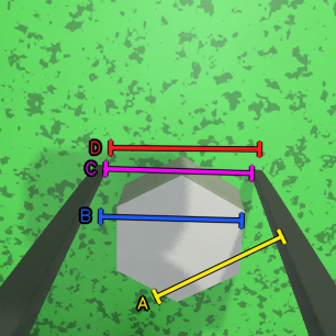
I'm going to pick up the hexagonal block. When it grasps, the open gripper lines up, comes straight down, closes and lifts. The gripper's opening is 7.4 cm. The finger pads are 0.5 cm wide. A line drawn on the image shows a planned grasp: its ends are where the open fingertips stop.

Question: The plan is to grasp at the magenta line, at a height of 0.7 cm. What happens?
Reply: It slips out as the fingers close.
